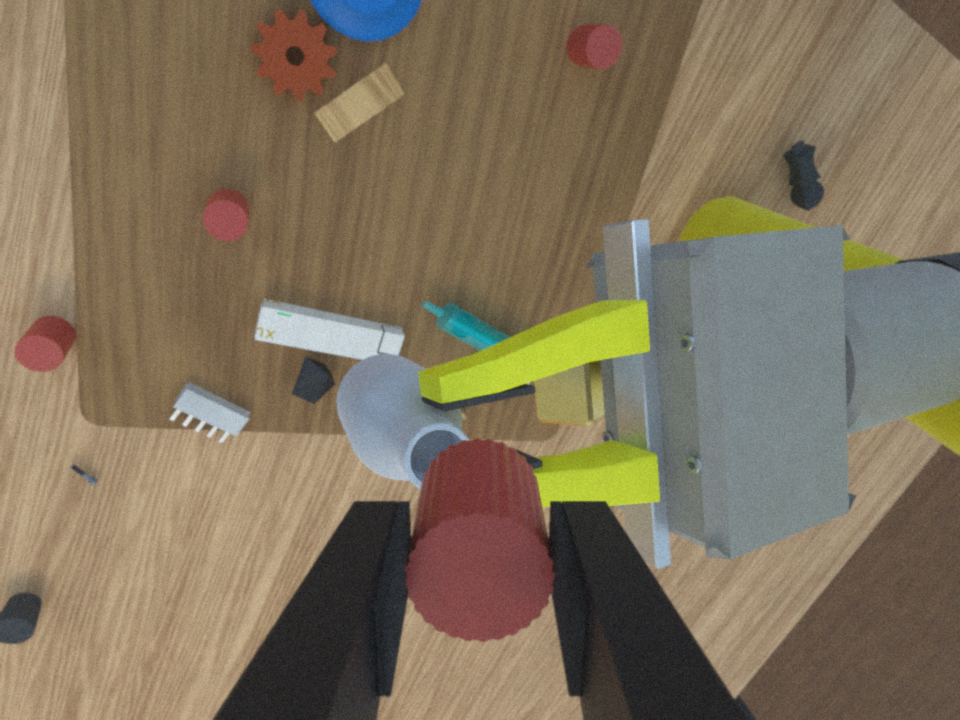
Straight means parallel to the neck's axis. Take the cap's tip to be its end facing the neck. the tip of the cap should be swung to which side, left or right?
left
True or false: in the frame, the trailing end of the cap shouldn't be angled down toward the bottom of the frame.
True
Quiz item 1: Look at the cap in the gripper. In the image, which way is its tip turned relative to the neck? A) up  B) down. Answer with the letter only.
A
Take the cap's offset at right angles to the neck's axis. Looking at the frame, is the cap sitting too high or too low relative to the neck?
Too high
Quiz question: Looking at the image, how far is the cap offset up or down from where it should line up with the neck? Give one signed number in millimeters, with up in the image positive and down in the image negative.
+1.9 mm
